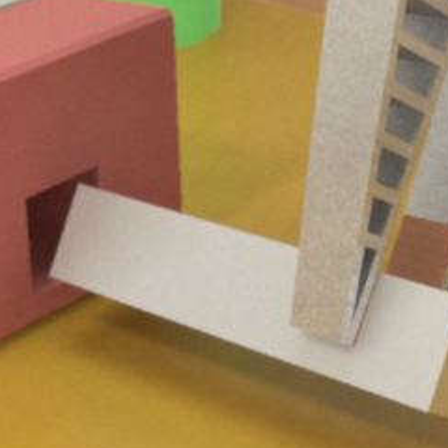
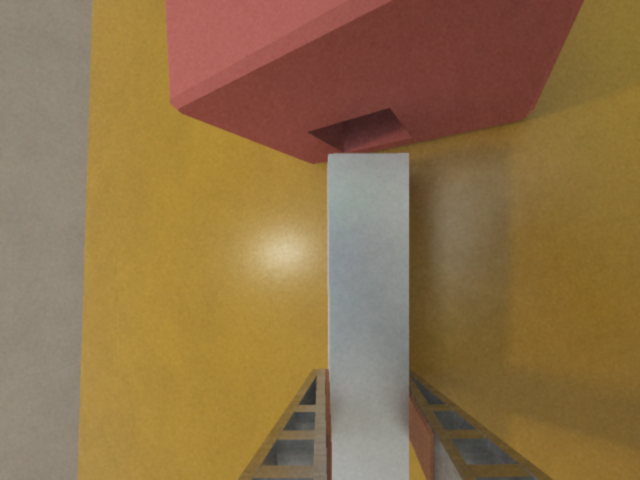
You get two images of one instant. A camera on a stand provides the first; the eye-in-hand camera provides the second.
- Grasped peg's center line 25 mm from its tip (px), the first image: [169, 263]
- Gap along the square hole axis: 10 mm
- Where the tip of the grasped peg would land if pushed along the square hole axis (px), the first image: [65, 230]
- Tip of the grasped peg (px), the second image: [362, 163]
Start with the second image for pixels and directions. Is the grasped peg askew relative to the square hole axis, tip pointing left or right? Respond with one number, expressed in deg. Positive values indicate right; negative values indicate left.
+2
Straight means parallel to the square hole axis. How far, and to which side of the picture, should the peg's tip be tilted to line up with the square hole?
2° to the left
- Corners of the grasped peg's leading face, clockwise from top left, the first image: [78, 183], [137, 203], [109, 292], [49, 275]
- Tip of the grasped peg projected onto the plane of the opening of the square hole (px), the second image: [361, 134]
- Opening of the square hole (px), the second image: [362, 135]
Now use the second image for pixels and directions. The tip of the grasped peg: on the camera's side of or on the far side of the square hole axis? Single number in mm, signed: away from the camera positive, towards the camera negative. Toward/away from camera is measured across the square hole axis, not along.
0
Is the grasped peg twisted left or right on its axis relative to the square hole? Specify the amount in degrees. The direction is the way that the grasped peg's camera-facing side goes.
31° right
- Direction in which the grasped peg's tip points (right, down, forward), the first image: [-0.65, -0.21, 0.73]
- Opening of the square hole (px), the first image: [65, 231]
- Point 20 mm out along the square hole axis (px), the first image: [125, 249]
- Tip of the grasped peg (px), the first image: [94, 239]
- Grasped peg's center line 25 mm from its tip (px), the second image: [362, 236]
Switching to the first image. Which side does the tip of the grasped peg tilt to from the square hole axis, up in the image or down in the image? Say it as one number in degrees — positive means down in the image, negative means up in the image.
-1
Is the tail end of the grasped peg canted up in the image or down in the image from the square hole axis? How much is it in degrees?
1° down
